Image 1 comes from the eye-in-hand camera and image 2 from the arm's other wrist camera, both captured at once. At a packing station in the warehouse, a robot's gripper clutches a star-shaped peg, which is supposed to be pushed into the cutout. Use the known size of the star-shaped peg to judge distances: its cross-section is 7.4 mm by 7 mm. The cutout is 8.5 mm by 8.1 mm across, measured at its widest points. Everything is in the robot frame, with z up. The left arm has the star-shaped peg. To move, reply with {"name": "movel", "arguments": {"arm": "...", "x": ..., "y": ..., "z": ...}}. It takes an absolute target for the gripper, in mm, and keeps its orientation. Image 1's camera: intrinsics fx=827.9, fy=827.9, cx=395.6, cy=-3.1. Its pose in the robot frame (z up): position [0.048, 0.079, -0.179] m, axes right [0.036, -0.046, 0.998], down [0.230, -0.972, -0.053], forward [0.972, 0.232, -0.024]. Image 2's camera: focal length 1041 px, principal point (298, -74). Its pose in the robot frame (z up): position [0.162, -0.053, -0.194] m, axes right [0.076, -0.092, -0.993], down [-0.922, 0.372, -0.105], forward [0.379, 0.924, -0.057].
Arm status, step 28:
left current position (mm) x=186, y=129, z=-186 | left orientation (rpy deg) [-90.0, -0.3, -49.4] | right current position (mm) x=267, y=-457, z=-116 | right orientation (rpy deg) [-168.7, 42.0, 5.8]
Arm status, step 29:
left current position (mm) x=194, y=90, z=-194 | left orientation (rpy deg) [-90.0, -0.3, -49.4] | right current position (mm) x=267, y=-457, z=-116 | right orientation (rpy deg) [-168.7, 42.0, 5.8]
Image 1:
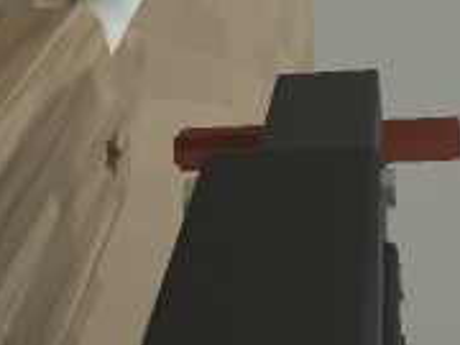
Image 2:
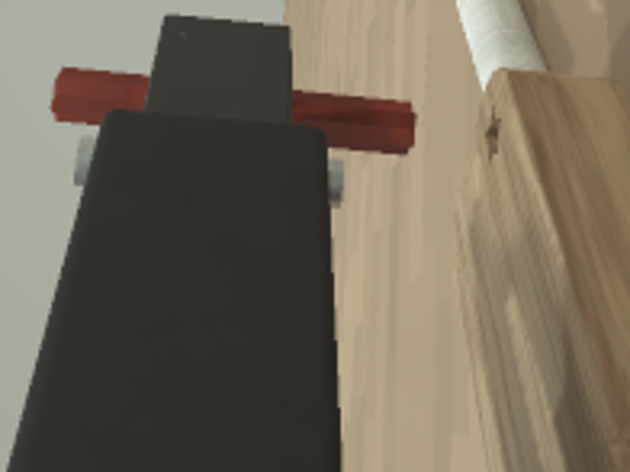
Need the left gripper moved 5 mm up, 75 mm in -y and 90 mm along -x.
{"name": "movel", "arguments": {"arm": "left", "x": 104, "y": 15, "z": -189}}
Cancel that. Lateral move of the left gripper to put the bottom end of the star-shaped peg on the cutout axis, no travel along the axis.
{"name": "movel", "arguments": {"arm": "left", "x": 194, "y": 90, "z": -194}}
